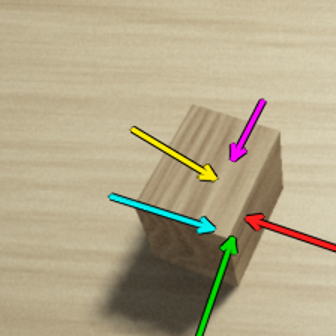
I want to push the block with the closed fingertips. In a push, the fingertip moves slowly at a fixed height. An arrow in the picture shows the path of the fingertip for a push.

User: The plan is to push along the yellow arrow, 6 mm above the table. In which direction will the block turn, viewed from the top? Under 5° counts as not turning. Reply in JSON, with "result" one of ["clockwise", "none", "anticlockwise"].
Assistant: {"result": "clockwise"}

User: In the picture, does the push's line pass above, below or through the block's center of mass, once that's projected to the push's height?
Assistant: Above it

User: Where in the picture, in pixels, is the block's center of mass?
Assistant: (215, 196)

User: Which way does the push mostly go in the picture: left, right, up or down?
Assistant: right

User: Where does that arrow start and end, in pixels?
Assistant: From (133, 129) to (214, 178)
